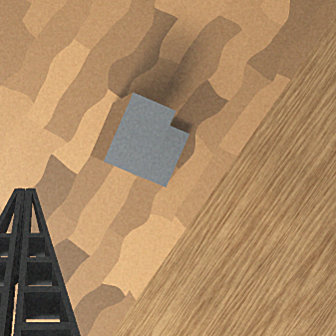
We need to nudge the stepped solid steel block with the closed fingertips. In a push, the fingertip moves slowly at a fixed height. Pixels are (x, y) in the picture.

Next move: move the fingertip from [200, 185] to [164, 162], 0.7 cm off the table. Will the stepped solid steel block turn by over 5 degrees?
No

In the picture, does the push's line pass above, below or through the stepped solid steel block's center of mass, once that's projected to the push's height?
Through it

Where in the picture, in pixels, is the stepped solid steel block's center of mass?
[131, 138]

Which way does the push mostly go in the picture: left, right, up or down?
left
